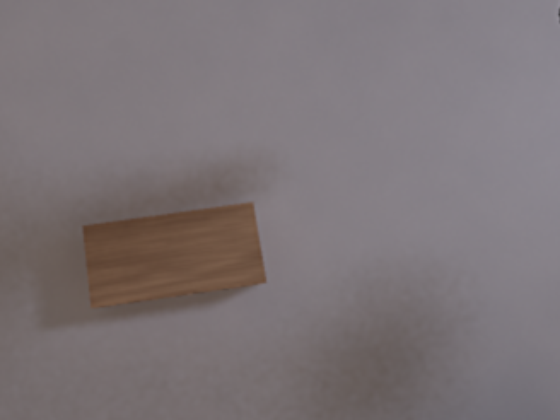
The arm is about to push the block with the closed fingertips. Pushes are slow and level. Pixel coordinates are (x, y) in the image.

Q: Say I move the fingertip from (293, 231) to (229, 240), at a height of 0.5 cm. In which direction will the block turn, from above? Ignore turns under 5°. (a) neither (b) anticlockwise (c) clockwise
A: a
